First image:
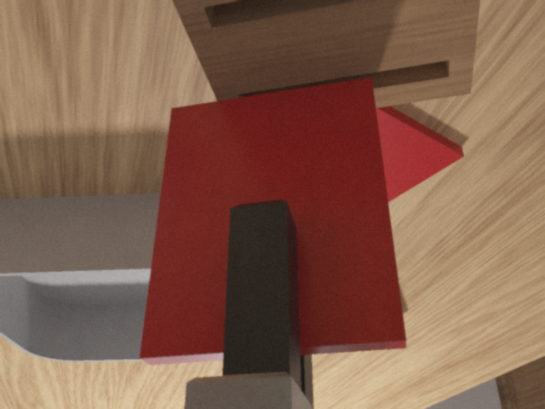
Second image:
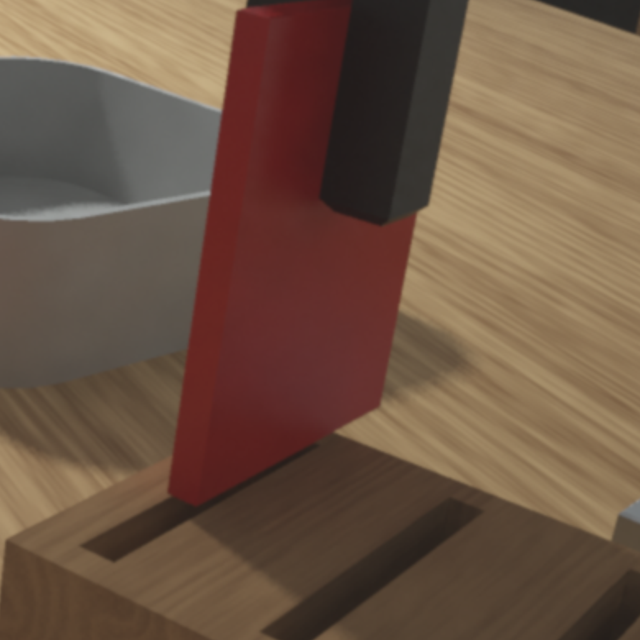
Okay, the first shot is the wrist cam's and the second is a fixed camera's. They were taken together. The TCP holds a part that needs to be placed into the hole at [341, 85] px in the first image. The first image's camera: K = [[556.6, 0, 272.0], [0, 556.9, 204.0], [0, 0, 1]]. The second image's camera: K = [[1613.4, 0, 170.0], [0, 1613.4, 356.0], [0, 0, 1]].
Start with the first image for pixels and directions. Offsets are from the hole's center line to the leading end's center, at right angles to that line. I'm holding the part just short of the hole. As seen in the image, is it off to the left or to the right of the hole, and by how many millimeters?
To the left, 18.6 mm
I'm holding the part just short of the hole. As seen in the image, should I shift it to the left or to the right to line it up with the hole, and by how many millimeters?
To the right, 18.6 mm
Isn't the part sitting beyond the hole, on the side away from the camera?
Yes
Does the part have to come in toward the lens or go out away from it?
in
